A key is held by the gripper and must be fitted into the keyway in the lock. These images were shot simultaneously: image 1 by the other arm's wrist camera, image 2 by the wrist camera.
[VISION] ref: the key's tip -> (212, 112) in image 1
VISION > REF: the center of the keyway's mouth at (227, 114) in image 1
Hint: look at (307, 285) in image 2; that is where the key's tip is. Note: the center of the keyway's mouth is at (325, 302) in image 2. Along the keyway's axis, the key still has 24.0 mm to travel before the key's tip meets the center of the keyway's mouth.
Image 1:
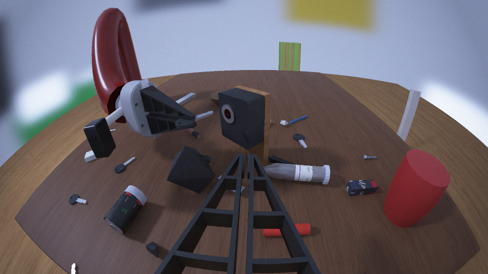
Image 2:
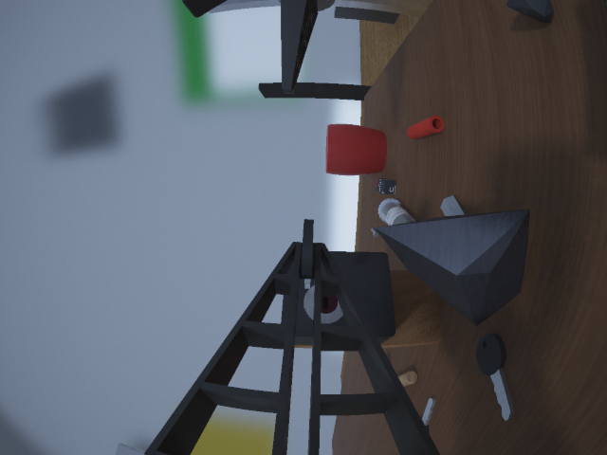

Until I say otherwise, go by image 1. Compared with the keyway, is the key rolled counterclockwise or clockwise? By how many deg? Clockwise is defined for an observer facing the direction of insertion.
0 deg
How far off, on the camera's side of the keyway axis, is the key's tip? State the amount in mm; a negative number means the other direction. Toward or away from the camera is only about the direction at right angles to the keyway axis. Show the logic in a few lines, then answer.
Image 1: tip at (212, 112), keyway at (227, 114)
Image 2: tip at (307, 285), keyway at (325, 302)
Let g be the gap along the axis, d the offset away from image 1's camera, and s the offset downward in image 1
s ≈ -9.5 mm
In image 1 it looks 16.7 mm out along the axis: 0.84 g + 0.55 d + 0.01 s = 16.7
In image 2 it looks 6.6 mm out along the axis: 0.32 g - 0.75 d + 0.58 s = 6.6
Solving: g = 23.9 mm, d = -6.0 mm
=> 6.0
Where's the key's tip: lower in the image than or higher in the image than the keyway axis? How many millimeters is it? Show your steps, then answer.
Tip at (212, 112), keyway at (227, 114)
Gap along the axis ≈ 24.0 mm
Pushed straight in, it lands at (227, 106)
Its miss has a component of 7.0 px up in the image
Scale that way ≈ 0.74 px/mm
Offset = 7.0 / 0.74 = 9.5 mm
=> 9.5 mm higher
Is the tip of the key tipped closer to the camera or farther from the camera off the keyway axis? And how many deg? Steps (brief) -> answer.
If it were straight, the key would be seen about 61° from end-on
It's seen about 61° from end-on
Its rear end leans 61 - 61 = 0°
=> 0 deg
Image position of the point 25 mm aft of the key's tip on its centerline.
(195, 118)
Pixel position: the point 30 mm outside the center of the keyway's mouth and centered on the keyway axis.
(209, 121)
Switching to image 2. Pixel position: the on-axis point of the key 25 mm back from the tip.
(307, 265)
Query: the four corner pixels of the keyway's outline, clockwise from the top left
(323, 295), (328, 295), (328, 309), (323, 309)
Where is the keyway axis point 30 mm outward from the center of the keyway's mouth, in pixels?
(329, 283)
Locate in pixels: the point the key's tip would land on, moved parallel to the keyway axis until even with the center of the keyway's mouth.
(307, 300)
